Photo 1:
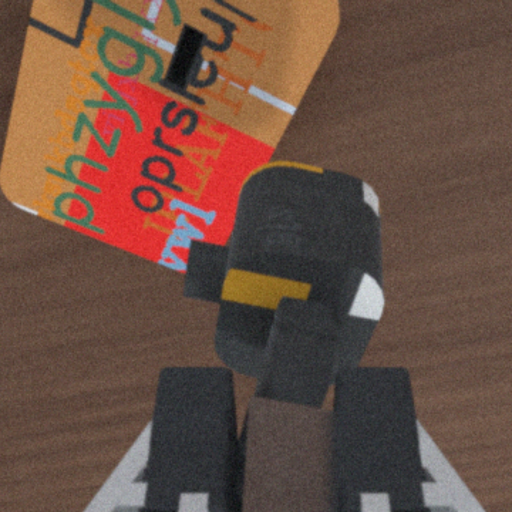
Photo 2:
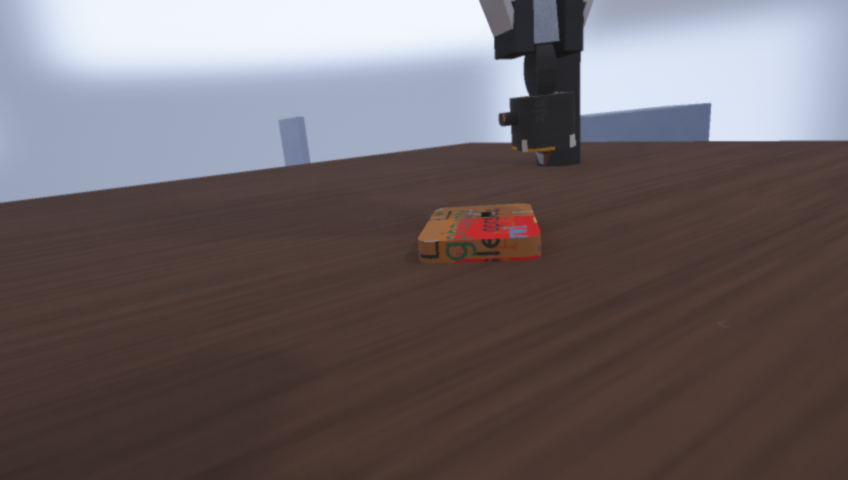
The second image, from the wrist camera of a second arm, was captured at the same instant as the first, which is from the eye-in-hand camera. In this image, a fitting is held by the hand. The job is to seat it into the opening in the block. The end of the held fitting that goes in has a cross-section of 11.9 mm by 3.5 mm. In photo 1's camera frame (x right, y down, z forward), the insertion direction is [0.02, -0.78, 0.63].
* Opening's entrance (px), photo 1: (184, 59)
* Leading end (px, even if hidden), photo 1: (303, 209)
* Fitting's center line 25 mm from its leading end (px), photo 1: (297, 292)
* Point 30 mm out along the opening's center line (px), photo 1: (166, 132)
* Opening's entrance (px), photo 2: (485, 214)
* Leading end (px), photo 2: (543, 163)
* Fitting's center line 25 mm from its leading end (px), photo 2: (541, 113)
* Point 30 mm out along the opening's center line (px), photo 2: (482, 159)
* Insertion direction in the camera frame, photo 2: [0.08, 0.96, 0.25]
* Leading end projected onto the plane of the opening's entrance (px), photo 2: (544, 213)
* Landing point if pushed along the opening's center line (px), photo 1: (303, 144)
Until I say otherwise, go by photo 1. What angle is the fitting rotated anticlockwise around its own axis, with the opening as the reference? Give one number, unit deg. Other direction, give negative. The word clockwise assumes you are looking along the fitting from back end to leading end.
15
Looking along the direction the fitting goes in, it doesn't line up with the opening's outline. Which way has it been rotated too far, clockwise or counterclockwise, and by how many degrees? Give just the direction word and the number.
counterclockwise 15
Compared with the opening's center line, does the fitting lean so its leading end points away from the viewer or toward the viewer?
Toward
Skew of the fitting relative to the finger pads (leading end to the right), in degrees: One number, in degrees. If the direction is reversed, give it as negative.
3
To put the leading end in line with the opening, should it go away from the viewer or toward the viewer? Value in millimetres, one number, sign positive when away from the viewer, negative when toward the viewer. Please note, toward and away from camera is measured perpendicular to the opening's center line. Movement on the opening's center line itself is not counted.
-14.3
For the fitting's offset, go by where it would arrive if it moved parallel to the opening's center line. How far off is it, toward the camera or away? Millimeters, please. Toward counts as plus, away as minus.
-14.3 mm
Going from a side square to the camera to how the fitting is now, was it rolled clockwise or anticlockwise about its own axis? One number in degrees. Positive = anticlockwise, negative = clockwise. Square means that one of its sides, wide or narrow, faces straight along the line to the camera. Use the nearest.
-9
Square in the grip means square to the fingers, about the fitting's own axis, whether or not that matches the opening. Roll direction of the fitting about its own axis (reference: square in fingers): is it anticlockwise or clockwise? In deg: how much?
Clockwise, 12°
